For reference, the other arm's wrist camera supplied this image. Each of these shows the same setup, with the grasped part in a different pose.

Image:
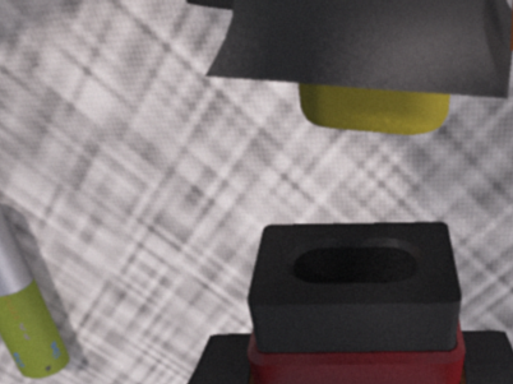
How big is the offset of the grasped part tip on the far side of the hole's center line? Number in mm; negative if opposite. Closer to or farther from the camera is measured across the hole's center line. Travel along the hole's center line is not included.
2.0
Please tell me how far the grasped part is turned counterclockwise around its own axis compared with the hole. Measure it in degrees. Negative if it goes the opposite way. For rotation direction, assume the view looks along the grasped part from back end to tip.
-13
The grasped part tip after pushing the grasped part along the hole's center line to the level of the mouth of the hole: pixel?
(373, 251)

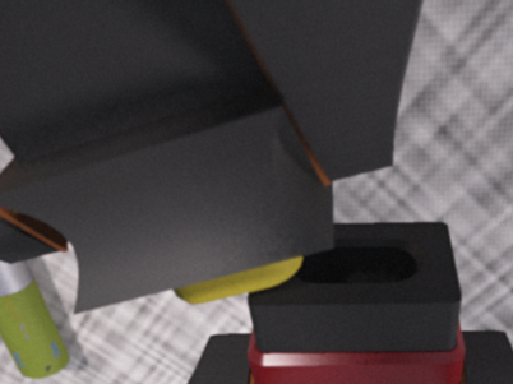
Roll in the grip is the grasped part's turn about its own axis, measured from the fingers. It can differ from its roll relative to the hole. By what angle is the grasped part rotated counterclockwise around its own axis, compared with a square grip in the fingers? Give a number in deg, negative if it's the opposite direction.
2
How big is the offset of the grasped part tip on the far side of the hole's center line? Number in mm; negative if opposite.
-5.3
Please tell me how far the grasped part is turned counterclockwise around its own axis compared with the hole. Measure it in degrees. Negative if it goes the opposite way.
2
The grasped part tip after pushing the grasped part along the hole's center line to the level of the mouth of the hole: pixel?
(245, 295)

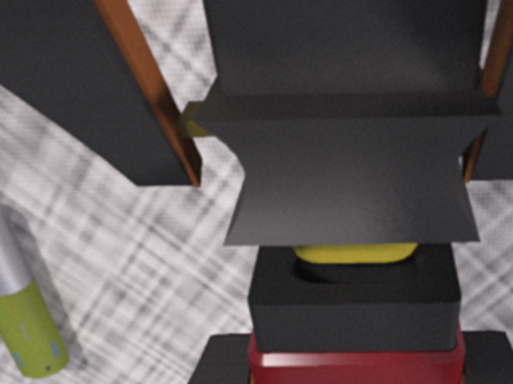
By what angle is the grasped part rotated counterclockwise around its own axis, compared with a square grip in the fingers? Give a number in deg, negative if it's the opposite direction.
0
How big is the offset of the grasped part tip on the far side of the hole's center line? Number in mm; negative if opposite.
0.0
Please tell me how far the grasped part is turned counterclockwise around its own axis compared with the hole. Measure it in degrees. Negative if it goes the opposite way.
0
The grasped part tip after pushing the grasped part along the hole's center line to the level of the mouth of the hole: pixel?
(354, 259)

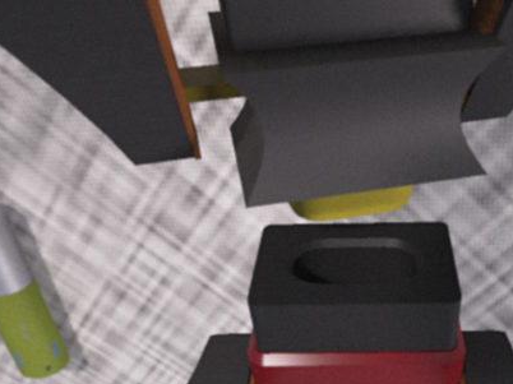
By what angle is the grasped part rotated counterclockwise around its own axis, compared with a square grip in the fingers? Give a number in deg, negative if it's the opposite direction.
0
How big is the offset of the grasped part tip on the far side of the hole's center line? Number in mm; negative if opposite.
6.0
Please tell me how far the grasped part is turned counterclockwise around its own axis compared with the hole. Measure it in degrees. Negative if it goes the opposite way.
14
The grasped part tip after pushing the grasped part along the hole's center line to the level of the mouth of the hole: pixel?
(351, 235)

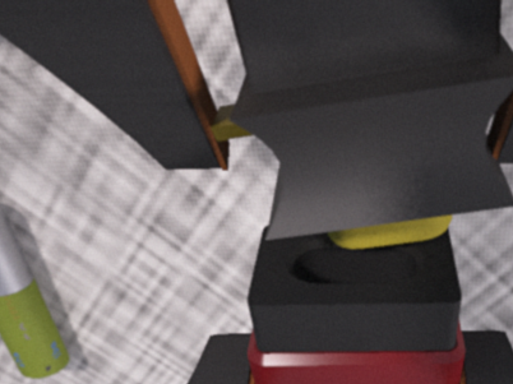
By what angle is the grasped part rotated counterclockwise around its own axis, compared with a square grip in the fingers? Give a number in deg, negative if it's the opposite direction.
1
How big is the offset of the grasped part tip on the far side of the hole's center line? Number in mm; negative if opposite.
2.8
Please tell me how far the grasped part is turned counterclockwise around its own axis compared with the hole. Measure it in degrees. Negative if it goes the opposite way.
1
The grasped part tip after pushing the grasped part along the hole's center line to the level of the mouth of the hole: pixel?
(389, 247)

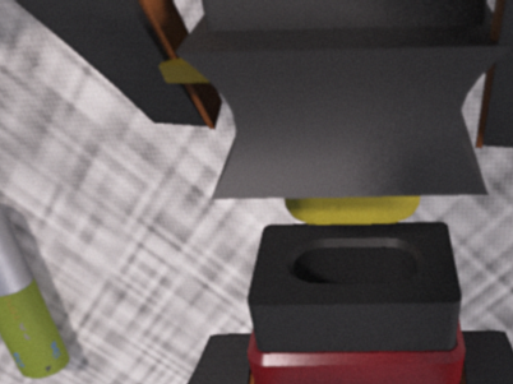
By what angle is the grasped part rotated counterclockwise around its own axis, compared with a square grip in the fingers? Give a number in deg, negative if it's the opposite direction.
12
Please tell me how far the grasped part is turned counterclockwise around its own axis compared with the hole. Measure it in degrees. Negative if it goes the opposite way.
0
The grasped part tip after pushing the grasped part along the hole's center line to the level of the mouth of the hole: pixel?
(354, 259)

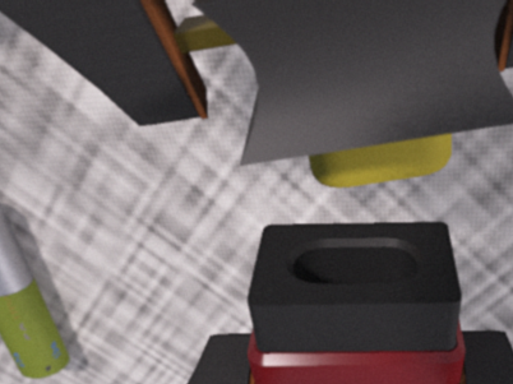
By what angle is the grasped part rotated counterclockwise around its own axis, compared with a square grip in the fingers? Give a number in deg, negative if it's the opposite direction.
0
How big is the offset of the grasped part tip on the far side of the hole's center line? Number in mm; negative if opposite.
0.9
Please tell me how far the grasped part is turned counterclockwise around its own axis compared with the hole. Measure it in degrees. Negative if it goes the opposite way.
3
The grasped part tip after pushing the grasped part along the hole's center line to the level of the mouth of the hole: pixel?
(380, 255)
